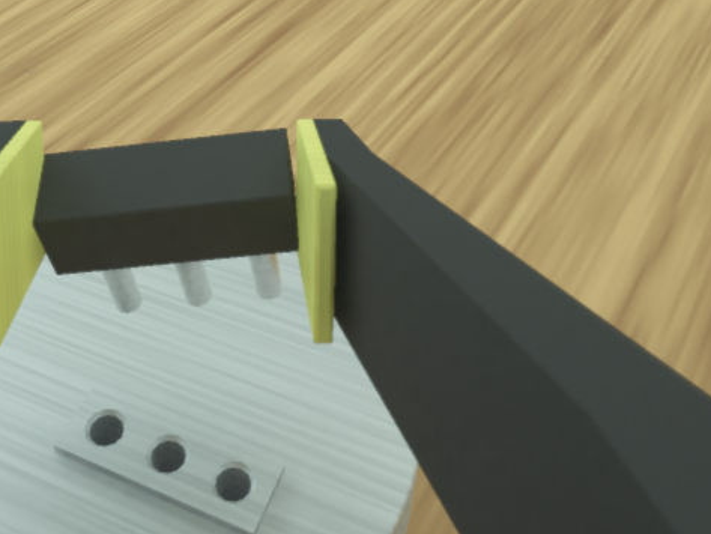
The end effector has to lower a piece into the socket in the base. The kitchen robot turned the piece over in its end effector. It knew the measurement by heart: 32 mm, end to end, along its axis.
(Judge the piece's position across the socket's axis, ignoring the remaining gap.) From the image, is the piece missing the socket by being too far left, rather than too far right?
No
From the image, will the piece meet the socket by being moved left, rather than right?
Yes
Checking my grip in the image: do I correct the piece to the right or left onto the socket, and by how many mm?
Left, 7.0 mm
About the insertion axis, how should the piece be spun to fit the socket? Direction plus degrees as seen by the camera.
CW 25.4°
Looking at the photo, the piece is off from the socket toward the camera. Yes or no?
No
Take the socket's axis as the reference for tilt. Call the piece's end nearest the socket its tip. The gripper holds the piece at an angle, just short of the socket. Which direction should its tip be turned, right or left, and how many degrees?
Left, 8.1 degrees
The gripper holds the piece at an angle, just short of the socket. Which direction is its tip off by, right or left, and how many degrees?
Right, 8.1 degrees
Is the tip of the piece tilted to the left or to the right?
The tip is tilted to the right.
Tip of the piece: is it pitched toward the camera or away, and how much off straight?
Away, 8.7°
